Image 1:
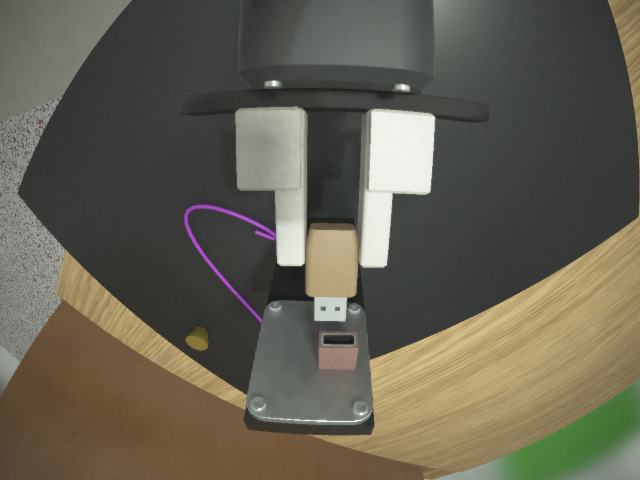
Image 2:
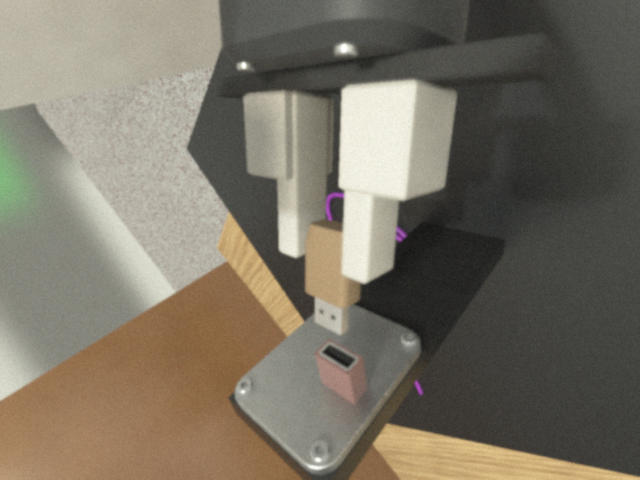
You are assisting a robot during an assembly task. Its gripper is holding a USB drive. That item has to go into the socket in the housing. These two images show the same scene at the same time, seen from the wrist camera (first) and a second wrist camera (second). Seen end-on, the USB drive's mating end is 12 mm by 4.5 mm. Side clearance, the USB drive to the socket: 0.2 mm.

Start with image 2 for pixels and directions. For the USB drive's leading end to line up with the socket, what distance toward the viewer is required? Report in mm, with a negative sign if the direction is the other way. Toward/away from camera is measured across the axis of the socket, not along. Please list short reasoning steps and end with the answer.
Image 2: tip at (331, 326), socket at (338, 355)
Image 1: tip at (329, 318), socket at (338, 339)
Let g be the gap along the axis, d the offset away from image 2's camera, and s the offset to the right in image 2
s ≈ -0.4 mm
In image 2 it looks 10.1 mm out along the axis: 0.66 g + 0.75 d = 10.1
In image 1 it looks -4.1 mm across the axis (right is positive): -0.8 d + 0.6 s = -4.1
Solving: g = 9.8 mm, d = 4.8 mm
=> 4.8

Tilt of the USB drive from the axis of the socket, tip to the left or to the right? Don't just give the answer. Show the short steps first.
Tip at (331, 326)
30 mm back along its center line: (333, 245)
If it were straight, that would be at (316, 255)
The difference has a component of 19.1 px to the right
At about 3.18 px/mm, that's 19.1 / 3.18 = 6.0 mm
Its rear end leans asin(6.0 / 30) = 12° that way, so its tip points to the left
=> Left

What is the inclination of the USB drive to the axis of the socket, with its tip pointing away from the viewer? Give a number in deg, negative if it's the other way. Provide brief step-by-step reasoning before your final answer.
If it were straight, the USB drive would be seen about 46° from end-on
It's seen about 57° from end-on
Its rear end leans 57 - 46 = 11° away from the viewer, so its tip points toward the viewer
=> -11
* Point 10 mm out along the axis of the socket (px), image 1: (340, 323)
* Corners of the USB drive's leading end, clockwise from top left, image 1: (314, 314), (344, 315), (345, 321), (314, 321)
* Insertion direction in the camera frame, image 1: [-0.01, 0.83, 0.56]
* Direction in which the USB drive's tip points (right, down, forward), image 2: [-0.01, 0.95, 0.32]
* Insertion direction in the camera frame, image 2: [0.17, 0.85, 0.50]
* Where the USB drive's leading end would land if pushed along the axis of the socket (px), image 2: (335, 345)
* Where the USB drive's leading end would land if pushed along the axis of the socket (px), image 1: (329, 333)

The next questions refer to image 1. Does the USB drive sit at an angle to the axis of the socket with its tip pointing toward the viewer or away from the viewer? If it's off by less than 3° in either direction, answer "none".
Toward

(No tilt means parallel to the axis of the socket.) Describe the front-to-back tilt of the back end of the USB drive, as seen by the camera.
Leaning away from the camera

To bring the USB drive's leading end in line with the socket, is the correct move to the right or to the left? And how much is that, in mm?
Right, 4.1 mm
